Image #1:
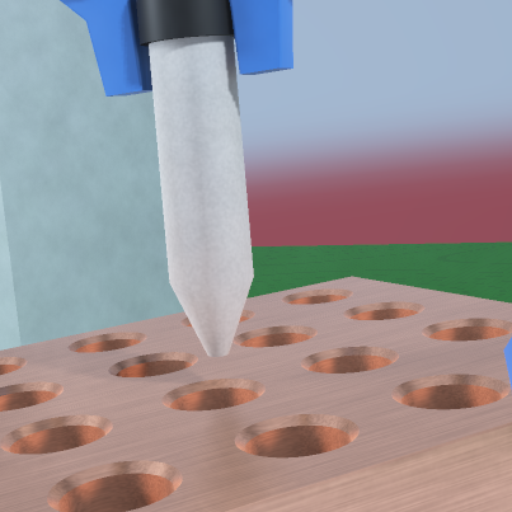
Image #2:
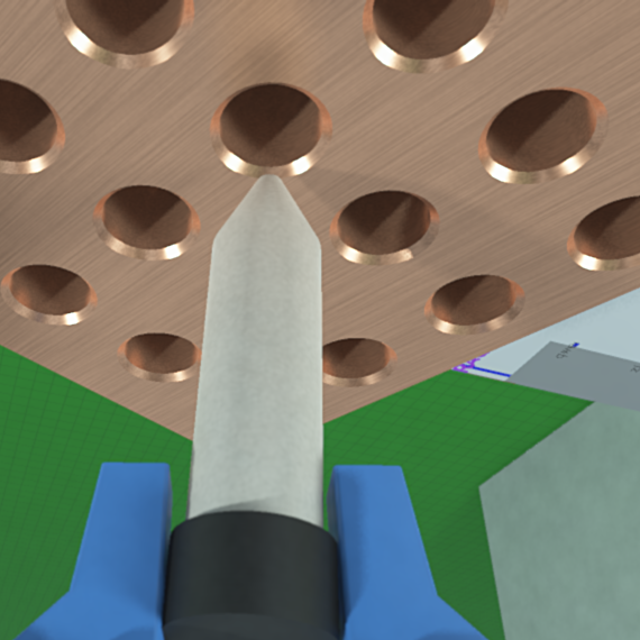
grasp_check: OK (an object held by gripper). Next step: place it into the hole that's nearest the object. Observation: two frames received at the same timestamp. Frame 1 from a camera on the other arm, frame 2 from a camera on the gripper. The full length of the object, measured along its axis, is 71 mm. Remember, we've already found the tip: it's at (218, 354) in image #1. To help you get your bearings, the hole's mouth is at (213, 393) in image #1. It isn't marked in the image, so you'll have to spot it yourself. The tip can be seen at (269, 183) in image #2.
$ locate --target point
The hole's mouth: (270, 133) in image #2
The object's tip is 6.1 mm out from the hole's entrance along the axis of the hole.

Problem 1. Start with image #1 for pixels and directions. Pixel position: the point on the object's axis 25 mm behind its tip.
(206, 223)
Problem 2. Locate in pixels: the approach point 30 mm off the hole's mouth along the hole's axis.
(193, 233)
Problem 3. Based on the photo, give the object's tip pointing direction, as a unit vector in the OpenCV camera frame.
[0.09, 1.00, 0.03]
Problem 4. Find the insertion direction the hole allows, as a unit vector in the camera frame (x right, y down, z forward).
[0.12, 0.99, 0.02]
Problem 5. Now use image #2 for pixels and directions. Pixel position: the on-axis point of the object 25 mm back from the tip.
(263, 307)
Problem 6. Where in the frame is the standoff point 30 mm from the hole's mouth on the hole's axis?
(272, 277)
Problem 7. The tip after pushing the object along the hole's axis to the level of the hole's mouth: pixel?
(269, 157)
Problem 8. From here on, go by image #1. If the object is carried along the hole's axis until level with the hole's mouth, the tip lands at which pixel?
(222, 385)
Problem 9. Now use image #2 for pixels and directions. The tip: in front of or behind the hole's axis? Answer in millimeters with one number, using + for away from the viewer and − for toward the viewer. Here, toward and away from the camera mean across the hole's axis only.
+5.0
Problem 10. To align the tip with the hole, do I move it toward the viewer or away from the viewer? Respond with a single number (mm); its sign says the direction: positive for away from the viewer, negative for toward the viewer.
-5.0
